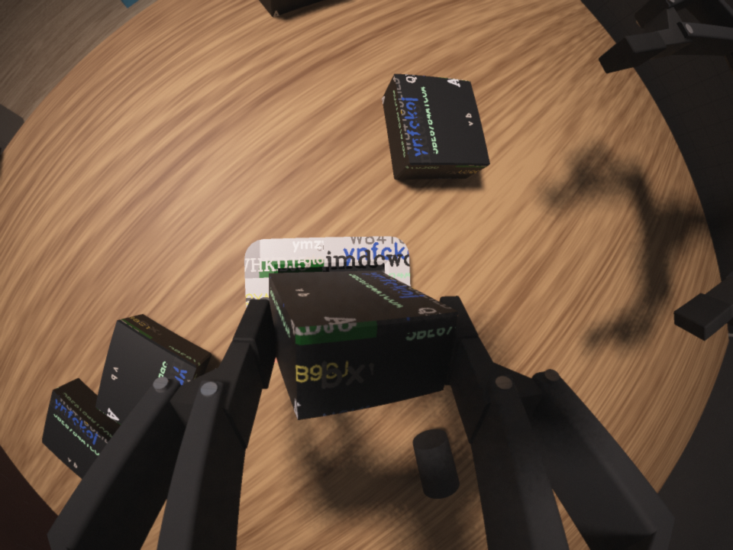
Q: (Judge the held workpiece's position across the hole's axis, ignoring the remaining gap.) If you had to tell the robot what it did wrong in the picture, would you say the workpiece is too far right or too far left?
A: I'd say it's too far left.

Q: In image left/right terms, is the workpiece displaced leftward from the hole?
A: Yes

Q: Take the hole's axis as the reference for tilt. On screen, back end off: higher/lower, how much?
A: Lower, 14°

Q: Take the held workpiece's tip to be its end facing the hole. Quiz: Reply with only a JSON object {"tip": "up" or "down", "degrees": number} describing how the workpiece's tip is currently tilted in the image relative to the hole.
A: {"tip": "up", "degrees": 14}

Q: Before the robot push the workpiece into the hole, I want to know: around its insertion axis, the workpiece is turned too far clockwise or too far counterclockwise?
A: Too far clockwise

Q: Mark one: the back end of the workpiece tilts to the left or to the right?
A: right

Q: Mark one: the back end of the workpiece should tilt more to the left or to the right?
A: left
